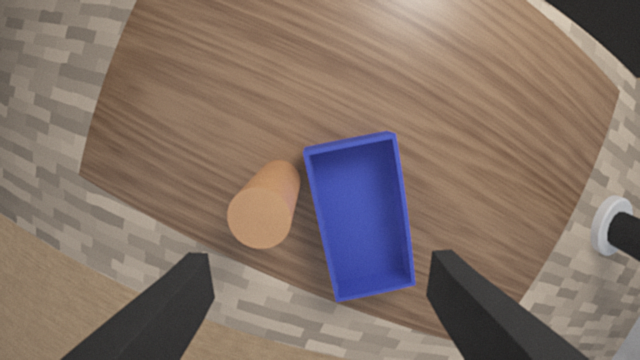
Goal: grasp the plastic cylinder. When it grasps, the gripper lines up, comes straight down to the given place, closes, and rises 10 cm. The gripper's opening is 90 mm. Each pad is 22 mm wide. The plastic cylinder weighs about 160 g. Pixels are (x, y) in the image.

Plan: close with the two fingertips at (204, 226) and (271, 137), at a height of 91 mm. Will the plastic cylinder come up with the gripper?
No.
